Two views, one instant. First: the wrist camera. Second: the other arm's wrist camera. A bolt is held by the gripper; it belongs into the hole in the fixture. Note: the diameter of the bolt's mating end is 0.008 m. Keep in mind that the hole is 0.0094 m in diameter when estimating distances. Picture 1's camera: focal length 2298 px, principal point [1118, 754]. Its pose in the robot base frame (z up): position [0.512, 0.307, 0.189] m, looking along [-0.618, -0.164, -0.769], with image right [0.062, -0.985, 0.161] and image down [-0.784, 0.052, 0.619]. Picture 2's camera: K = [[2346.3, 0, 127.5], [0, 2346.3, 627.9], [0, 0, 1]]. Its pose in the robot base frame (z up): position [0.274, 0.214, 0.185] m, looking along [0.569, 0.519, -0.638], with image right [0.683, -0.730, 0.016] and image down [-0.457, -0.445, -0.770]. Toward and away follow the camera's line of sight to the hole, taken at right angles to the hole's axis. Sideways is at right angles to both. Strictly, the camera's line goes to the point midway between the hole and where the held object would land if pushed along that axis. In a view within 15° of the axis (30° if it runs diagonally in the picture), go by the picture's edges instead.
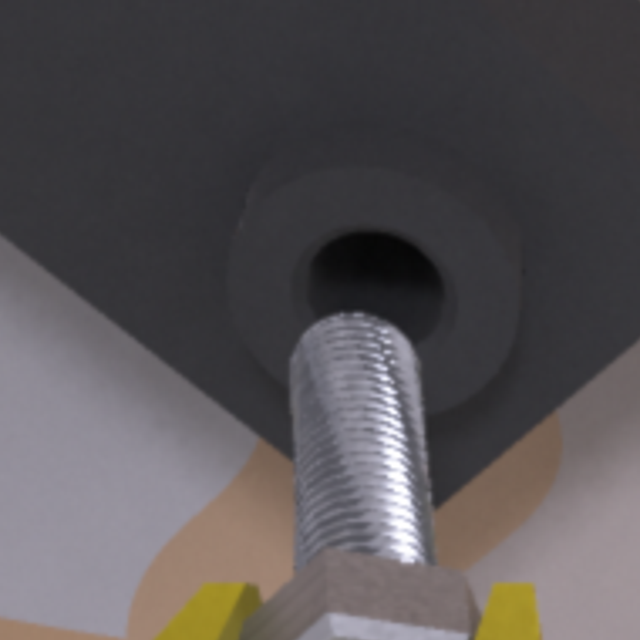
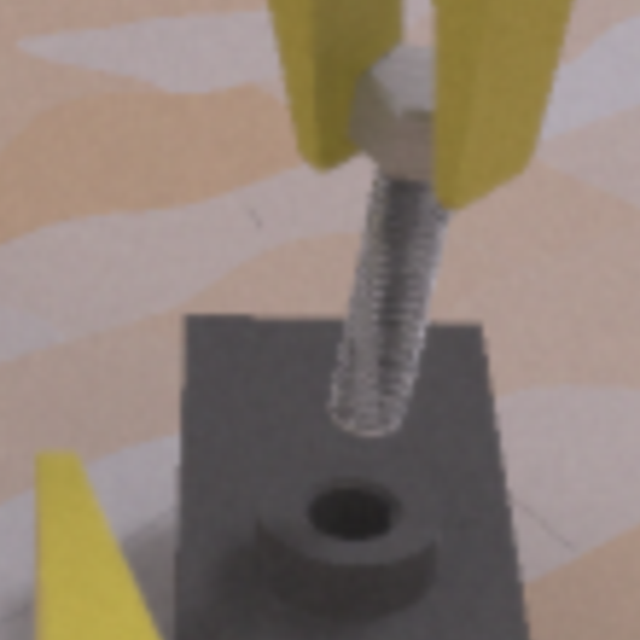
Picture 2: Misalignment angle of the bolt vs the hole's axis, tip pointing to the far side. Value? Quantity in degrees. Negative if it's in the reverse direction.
4
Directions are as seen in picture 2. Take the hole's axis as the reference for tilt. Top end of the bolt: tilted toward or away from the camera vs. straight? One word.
toward
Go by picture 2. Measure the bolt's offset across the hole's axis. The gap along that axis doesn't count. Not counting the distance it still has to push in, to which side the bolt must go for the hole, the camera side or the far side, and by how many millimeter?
To the camera side, 1 mm.
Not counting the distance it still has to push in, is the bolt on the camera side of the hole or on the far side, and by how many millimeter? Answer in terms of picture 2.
On the far side, 1 mm.
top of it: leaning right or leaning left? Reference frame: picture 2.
right
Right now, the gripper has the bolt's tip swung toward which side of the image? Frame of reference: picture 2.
Left
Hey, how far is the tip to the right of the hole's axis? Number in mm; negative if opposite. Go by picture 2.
1
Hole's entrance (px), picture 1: [374, 298]
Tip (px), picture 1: [355, 364]
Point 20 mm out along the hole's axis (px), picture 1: [346, 447]
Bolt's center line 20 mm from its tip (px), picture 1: [364, 531]
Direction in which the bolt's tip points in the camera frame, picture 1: [-0.27, -0.62, 0.74]
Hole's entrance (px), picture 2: [351, 508]
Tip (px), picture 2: [366, 413]
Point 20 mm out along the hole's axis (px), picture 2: [366, 347]
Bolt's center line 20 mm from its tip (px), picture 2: [400, 251]
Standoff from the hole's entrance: 11 mm
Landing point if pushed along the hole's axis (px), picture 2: [357, 503]
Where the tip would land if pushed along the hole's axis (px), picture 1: [371, 283]
